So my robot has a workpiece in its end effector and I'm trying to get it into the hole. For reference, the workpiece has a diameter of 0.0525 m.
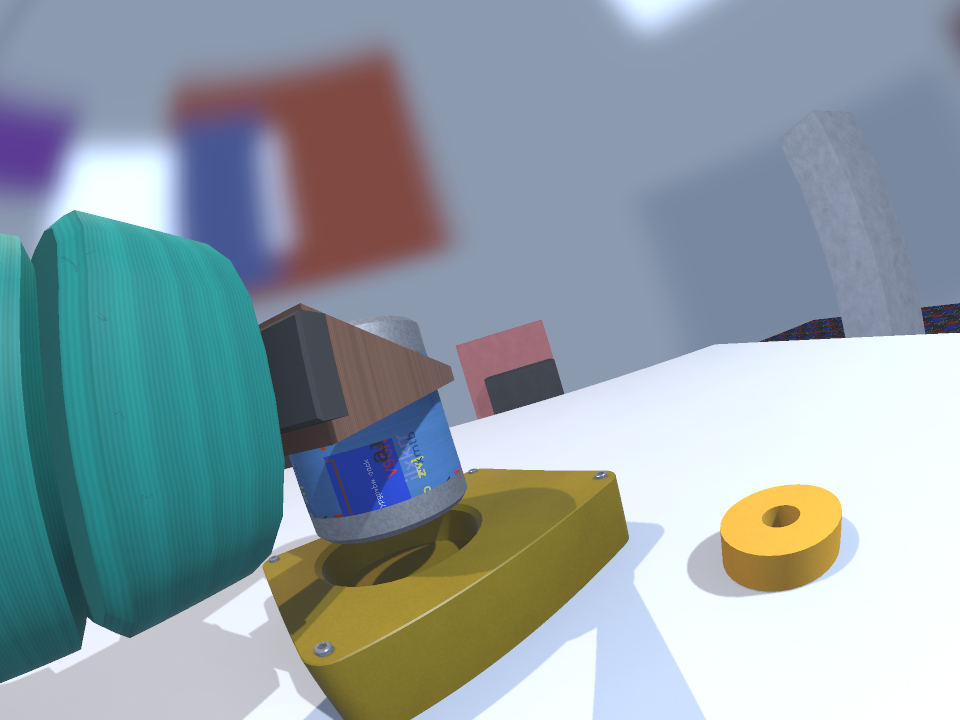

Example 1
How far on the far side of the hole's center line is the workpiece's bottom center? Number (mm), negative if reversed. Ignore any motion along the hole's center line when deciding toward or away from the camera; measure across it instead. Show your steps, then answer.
Bottom at (393, 512), hole at (396, 539)
Gap along the axis ≈ 8.3 mm
Pushed straight in, it lands at (401, 534)
Its miss has a component of 3.2 px away from the camera
Scale that way ≈ 1.04 px/mm
Offset = 3.2 / 1.04 = 3.1 mm
=> 3.1
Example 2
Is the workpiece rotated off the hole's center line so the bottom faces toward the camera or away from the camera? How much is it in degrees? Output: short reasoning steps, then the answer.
If it were straight, the workpiece would be seen about 73° from end-on
It's seen about 76° from end-on
Its top leans 76 - 73 = 3° away from the camera, so its bottom points toward the camera
=> Toward, 3°
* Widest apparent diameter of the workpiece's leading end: 145 px
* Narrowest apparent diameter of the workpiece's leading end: 37 px
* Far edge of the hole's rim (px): (388, 516)
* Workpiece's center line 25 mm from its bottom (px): (369, 441)
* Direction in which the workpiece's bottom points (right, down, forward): [0.29, 0.95, -0.06]
